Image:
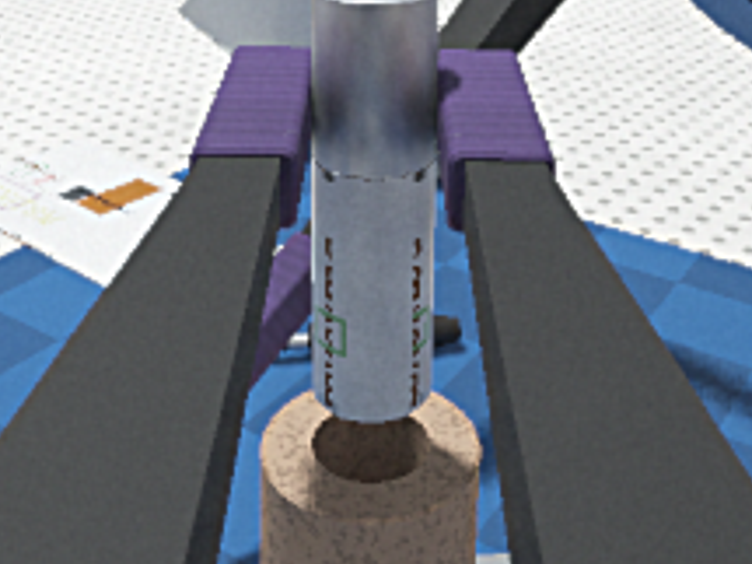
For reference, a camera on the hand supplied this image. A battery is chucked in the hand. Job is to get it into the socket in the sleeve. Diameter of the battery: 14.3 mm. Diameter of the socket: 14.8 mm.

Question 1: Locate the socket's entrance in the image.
[371, 442]
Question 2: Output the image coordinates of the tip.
[371, 388]
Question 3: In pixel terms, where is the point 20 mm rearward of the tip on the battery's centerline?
[373, 233]
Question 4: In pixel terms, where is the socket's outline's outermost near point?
[370, 483]
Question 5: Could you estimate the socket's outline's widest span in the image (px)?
118 px
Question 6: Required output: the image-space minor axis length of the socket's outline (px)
77 px
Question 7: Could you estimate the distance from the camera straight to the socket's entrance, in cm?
15.3 cm
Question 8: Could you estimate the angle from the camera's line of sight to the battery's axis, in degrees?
57 deg
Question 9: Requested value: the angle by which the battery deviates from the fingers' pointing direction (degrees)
91 deg
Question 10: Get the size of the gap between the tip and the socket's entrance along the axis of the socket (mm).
9.2 mm
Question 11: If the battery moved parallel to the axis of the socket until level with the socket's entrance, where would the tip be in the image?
[370, 455]
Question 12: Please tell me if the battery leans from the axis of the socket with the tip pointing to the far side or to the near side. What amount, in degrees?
near side, 1 deg
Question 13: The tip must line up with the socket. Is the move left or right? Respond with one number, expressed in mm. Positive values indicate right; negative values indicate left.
0.1
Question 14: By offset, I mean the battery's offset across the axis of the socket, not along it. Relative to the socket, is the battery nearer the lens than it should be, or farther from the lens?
Nearer
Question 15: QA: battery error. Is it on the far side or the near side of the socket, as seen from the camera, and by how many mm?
Near side, 2.5 mm
